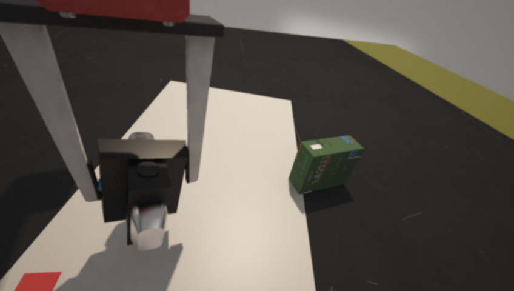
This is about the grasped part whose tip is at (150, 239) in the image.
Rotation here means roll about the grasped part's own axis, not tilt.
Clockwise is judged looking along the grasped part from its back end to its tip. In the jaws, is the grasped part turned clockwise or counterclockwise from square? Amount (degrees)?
8 deg counterclockwise
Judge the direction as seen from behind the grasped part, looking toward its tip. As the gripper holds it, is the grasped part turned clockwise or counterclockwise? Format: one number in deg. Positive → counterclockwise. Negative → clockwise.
8
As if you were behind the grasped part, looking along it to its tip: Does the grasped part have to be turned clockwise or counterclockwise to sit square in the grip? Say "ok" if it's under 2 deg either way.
clockwise
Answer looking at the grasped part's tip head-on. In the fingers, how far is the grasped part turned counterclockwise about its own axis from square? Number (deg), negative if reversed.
-8
